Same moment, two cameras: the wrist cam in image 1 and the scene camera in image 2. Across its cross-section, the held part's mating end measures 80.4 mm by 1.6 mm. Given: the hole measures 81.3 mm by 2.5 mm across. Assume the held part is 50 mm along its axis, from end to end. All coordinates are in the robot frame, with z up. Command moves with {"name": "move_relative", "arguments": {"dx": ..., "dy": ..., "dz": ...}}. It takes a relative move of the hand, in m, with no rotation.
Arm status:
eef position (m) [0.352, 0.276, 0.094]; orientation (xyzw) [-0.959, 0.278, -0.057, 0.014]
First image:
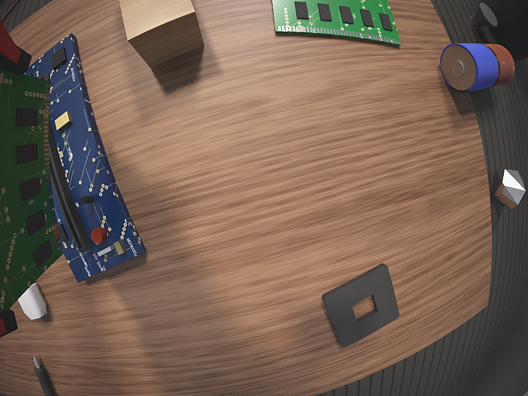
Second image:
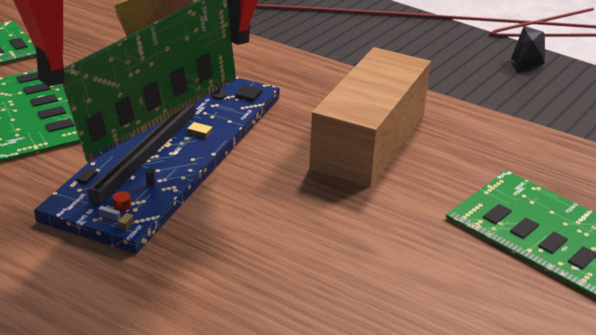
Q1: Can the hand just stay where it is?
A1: {"name": "move_relative", "arguments": {"dx": 0.000, "dy": 0.000, "dz": 0.000}}
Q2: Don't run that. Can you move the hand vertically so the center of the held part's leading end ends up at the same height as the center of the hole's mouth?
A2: {"name": "move_relative", "arguments": {"dx": 0.000, "dy": 0.000, "dz": -0.019}}
